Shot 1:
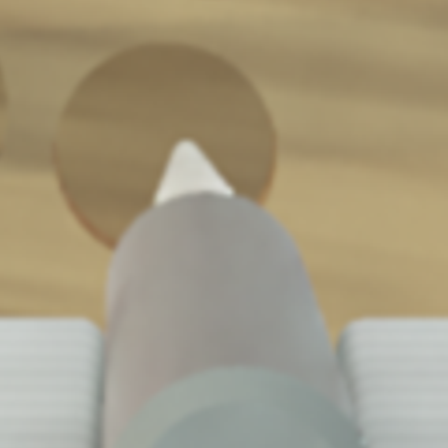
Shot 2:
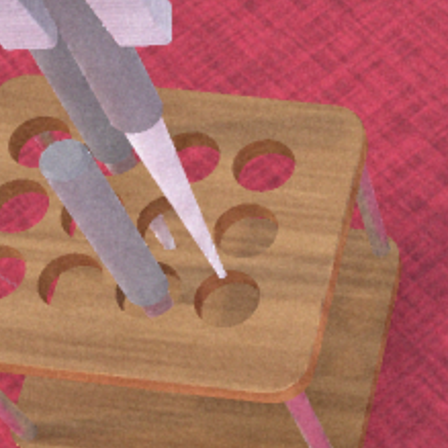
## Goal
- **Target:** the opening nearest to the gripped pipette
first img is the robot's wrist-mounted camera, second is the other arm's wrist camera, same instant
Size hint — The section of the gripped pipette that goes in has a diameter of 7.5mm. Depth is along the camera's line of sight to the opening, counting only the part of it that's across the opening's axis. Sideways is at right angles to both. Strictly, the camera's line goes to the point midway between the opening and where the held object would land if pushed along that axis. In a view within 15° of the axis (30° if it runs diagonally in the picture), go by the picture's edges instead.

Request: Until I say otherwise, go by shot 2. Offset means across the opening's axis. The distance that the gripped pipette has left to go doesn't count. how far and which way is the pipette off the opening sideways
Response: 2 mm right
